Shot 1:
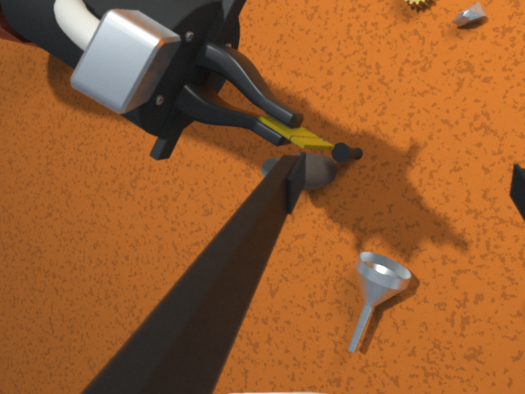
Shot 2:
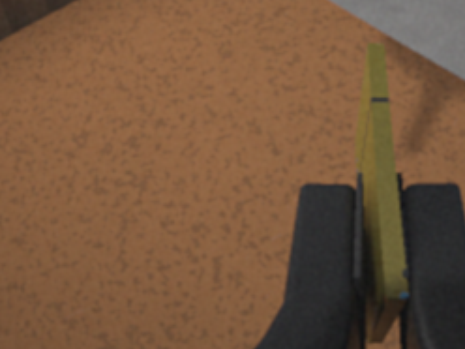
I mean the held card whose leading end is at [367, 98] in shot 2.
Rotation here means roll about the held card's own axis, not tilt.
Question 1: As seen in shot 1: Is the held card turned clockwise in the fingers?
no
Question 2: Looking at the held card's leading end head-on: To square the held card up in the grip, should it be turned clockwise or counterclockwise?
clockwise
